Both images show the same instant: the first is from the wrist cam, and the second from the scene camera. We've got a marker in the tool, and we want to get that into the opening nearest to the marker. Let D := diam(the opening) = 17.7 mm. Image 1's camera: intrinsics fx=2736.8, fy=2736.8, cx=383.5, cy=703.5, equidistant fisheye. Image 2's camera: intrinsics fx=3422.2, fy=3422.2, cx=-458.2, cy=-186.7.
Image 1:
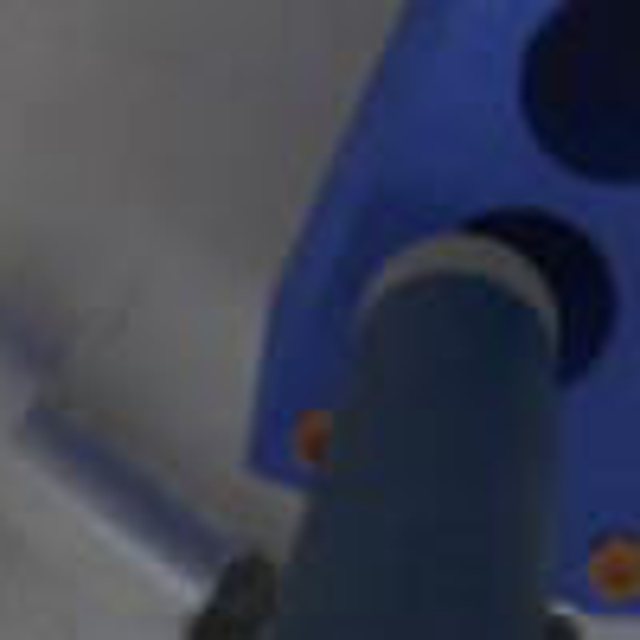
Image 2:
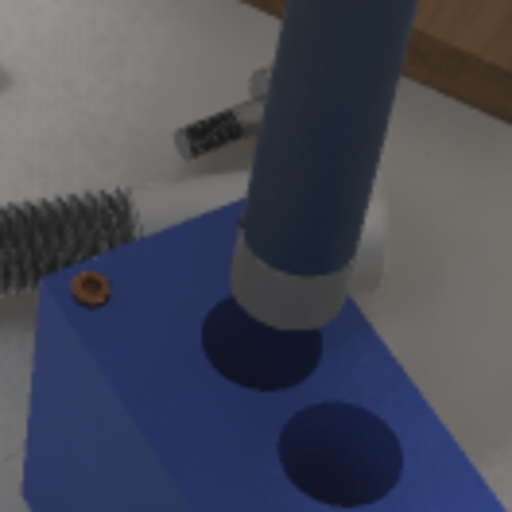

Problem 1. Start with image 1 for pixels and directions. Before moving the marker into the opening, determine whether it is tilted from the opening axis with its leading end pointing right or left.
right
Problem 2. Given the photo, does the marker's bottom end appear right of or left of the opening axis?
left
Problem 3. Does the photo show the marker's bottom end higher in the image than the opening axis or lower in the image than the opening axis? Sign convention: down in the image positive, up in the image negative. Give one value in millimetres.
0
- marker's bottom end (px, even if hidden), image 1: (458, 328)
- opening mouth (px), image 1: (516, 305)
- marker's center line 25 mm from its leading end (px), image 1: (445, 413)
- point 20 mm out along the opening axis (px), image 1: (527, 367)
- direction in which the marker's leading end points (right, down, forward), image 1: [0.06, -0.39, 0.92]
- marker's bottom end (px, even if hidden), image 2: (286, 288)
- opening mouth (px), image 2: (261, 340)
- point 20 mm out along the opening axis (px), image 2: (275, 261)
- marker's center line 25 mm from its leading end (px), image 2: (311, 178)
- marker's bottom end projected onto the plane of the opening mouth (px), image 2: (281, 317)
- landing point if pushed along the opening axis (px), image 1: (456, 306)
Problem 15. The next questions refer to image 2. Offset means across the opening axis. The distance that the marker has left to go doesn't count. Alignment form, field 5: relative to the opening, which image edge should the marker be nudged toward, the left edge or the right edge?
Left edge
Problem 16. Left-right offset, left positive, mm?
-2 mm
